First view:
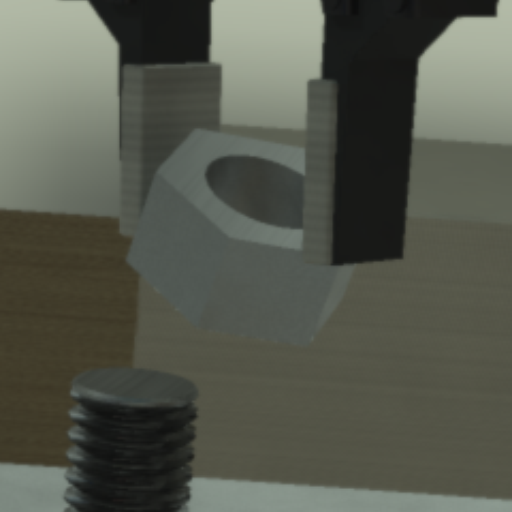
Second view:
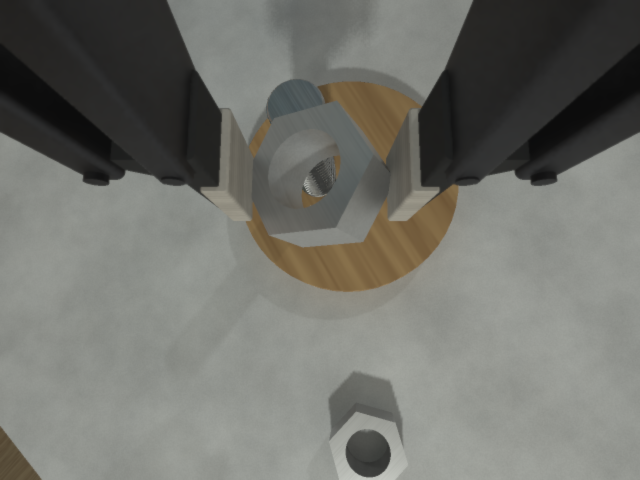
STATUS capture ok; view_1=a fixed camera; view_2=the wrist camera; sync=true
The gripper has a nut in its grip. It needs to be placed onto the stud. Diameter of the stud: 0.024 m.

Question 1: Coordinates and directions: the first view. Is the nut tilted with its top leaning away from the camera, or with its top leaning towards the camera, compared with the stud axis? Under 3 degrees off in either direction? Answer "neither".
Towards
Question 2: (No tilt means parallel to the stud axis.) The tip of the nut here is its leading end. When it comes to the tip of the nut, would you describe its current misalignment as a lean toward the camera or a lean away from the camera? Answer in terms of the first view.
Away
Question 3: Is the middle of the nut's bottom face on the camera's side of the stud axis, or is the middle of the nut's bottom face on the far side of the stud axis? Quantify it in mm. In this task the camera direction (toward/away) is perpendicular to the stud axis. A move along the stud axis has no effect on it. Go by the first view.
Far side, 38 mm
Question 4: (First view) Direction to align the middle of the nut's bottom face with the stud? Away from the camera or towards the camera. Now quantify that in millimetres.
Towards, 38 mm
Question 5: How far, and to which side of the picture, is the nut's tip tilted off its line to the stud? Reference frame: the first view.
13.2° to the left
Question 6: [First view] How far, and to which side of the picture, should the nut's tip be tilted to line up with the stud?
13.2° to the right
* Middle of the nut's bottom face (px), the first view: (234, 280)
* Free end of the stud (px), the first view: (135, 382)
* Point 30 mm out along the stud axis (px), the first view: (147, 218)
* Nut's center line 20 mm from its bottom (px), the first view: (267, 193)
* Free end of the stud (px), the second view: (294, 104)
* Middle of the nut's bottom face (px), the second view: (332, 189)
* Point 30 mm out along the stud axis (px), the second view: (279, 56)
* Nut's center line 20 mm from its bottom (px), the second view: (303, 168)
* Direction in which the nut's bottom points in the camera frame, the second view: [0.47, 0.20, 0.86]
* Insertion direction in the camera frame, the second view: [0.09, 0.16, 0.98]
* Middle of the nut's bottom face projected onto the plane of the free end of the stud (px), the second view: (334, 199)
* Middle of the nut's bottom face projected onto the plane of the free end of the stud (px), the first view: (229, 341)
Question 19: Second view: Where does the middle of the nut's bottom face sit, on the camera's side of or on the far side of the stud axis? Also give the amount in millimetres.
Camera's side, 41 mm
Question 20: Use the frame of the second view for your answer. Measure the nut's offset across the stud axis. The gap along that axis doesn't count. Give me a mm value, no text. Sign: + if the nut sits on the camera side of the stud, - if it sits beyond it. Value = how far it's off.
41
